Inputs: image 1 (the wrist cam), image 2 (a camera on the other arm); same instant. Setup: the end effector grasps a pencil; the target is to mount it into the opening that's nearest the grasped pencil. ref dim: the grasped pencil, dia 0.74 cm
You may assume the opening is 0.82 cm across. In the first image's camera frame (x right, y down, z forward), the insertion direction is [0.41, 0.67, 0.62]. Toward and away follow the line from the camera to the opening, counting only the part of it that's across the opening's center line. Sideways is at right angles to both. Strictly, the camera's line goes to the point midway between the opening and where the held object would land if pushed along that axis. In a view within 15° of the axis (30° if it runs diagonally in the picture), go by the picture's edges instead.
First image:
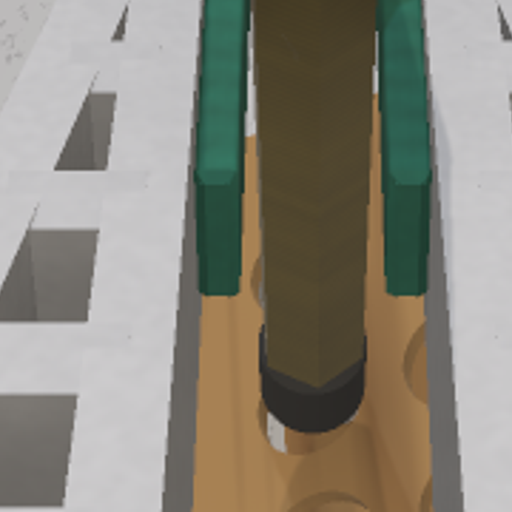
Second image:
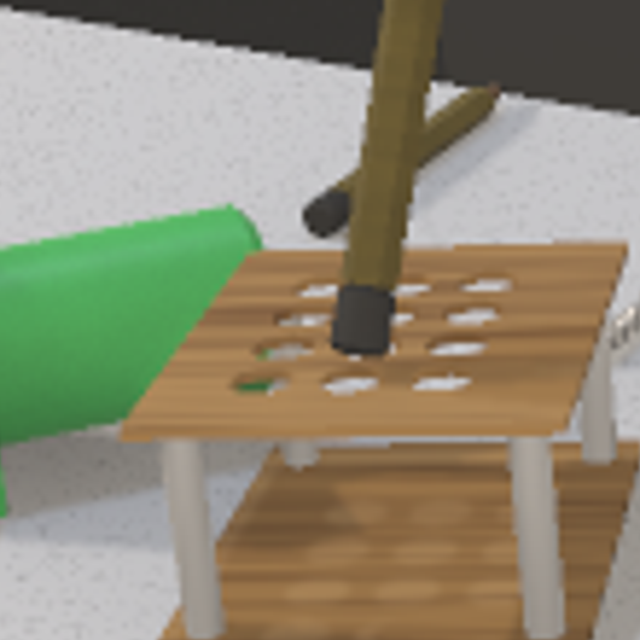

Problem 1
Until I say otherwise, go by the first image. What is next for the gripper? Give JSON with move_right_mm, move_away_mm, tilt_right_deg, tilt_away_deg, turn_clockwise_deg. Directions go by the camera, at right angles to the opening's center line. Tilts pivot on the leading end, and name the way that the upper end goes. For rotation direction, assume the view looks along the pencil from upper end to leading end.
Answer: {"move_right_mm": -0.7, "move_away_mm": 1.4, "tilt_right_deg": -15, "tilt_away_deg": 21, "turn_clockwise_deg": 0}
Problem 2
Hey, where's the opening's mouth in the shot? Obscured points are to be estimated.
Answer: [309, 401]
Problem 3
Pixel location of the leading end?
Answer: [312, 388]
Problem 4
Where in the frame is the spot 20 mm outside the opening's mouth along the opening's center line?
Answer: [185, 253]
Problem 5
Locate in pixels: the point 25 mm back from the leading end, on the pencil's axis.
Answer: [312, 224]
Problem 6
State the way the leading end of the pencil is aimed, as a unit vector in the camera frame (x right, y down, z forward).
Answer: [0.00, 0.63, 0.78]
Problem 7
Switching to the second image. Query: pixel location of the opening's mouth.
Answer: [350, 379]
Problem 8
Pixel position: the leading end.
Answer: [357, 355]
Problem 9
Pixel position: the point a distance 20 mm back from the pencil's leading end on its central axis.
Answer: [383, 195]
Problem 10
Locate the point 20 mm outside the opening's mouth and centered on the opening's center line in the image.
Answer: [333, 225]
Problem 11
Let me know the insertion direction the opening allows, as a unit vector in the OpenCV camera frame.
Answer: [0.10, 0.93, 0.35]
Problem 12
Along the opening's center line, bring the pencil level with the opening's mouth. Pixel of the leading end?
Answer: [359, 375]
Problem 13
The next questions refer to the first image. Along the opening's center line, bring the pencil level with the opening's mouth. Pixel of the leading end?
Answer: [327, 406]
